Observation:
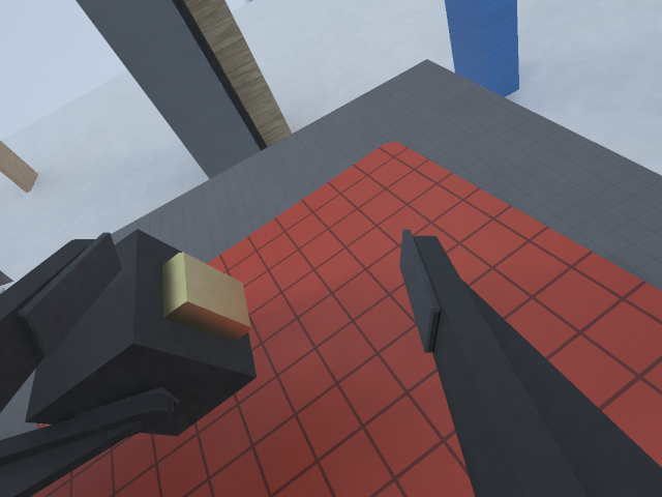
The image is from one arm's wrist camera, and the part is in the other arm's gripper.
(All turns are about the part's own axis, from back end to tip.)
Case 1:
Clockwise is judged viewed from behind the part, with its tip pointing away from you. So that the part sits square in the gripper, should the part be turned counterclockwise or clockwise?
counterclockwise
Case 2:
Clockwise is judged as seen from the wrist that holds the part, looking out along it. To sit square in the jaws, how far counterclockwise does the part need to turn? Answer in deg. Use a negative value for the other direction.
7
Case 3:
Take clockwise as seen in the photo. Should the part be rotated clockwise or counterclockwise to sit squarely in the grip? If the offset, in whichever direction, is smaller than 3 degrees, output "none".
clockwise
